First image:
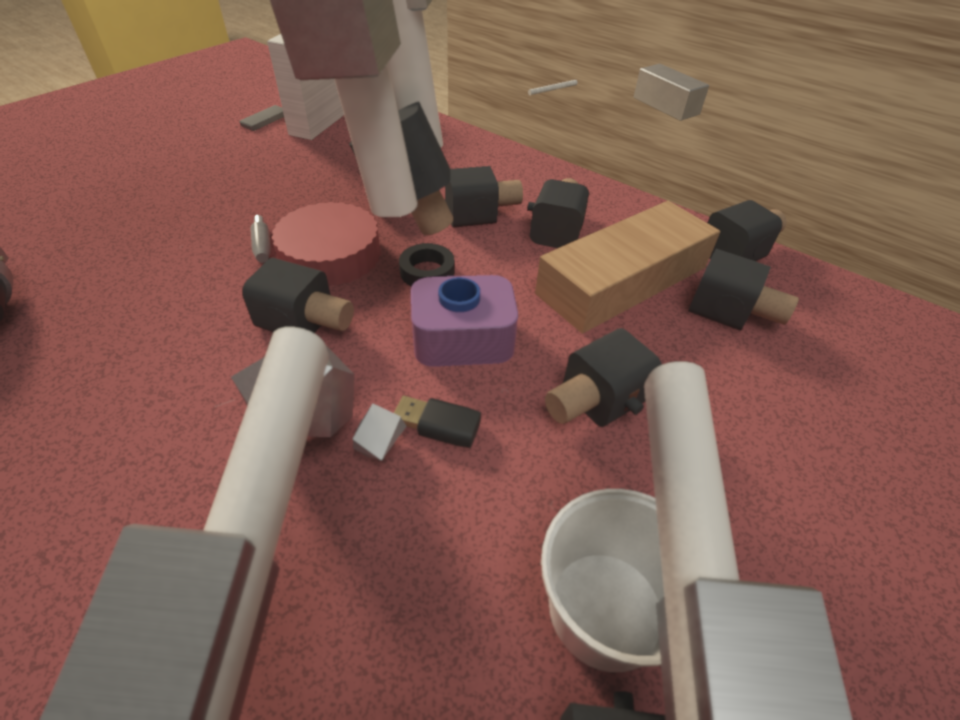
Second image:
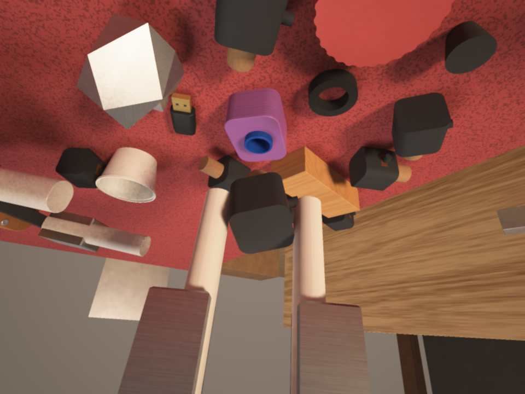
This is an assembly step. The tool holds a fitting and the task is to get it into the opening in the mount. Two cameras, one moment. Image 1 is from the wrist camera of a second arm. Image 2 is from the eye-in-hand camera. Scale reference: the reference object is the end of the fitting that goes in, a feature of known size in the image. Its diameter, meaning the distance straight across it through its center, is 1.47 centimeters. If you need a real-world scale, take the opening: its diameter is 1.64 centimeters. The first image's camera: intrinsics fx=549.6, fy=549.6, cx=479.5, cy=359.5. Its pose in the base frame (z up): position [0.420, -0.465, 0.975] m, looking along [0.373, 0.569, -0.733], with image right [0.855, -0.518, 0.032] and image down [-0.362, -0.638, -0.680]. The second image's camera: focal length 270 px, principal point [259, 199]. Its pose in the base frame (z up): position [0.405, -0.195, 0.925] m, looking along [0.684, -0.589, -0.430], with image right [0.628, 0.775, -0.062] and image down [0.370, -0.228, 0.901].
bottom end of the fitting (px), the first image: [438, 226]
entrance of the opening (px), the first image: [459, 289]
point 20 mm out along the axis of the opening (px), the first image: [459, 254]
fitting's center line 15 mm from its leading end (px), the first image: [421, 194]
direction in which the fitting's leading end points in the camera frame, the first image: [0.40, 0.74, 0.54]
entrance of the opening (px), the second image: [258, 146]
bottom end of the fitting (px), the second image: [257, 179]
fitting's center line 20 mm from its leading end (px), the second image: [259, 199]
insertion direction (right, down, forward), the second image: [0.06, -0.90, 0.43]
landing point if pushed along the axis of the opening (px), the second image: [260, 137]
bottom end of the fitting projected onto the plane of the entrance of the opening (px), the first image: [439, 285]
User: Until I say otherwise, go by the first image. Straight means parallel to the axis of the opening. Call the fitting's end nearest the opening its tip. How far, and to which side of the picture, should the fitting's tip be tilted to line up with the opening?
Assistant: 25° to the left
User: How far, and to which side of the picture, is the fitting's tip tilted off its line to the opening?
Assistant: 25° to the right
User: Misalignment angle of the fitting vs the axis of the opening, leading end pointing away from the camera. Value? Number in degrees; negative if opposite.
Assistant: -13
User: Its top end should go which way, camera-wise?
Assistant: Toward the camera.
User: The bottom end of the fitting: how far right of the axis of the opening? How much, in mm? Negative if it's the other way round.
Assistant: -9.1
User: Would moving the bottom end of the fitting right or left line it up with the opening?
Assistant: right
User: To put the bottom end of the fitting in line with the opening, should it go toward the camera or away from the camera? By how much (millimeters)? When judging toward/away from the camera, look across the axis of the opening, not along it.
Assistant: toward, 3.4 mm
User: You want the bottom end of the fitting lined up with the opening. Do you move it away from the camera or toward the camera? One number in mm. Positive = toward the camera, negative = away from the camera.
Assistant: 3.4
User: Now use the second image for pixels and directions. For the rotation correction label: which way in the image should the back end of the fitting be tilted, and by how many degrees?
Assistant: Left, 6°
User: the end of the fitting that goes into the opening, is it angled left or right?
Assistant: left
